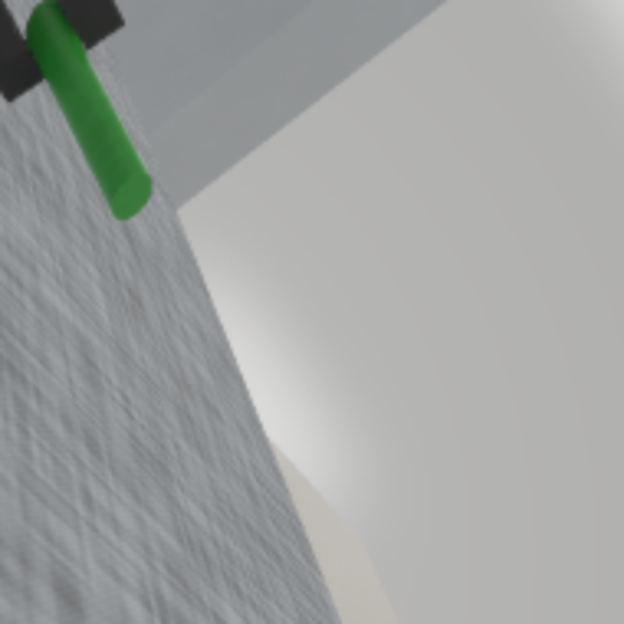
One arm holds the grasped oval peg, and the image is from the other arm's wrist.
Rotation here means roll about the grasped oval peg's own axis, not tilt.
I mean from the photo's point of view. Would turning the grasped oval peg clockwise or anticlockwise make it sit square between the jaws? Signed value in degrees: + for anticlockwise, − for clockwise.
30
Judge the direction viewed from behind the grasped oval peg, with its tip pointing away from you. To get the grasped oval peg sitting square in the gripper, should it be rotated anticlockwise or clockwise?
clockwise
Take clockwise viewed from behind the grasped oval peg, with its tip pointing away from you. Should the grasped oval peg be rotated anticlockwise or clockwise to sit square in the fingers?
clockwise
